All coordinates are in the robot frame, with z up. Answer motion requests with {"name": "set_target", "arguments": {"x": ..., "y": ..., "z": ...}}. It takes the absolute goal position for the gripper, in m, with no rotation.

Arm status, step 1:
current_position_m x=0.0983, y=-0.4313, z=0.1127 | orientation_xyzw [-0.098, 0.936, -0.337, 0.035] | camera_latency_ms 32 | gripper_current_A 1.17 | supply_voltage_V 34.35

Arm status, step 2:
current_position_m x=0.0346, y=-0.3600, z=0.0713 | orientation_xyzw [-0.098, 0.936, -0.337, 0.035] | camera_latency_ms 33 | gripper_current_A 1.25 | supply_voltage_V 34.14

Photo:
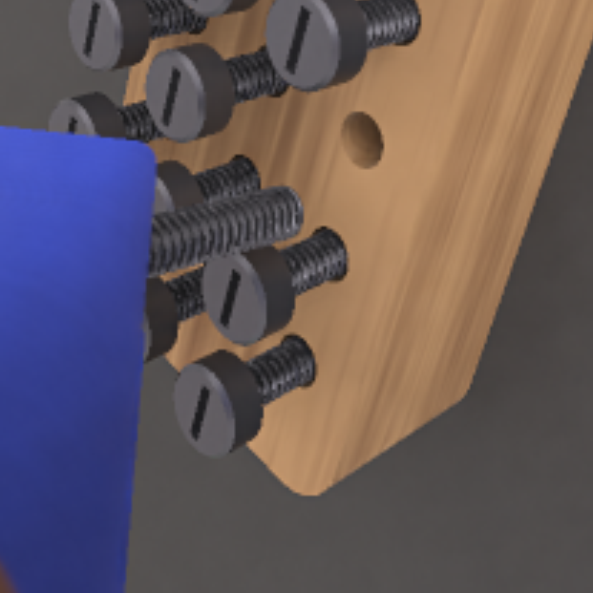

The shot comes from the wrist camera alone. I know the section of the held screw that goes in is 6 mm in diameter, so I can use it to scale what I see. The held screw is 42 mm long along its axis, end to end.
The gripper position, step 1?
x=0.0983, y=-0.4313, z=0.1127
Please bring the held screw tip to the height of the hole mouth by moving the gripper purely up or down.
{"name": "set_target", "arguments": {"x": 0.0346, "y": -0.3600, "z": 0.0557}}
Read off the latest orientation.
[-0.098, 0.936, -0.337, 0.035]
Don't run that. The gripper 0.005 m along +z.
{"name": "set_target", "arguments": {"x": 0.0346, "y": -0.3600, "z": 0.0763}}
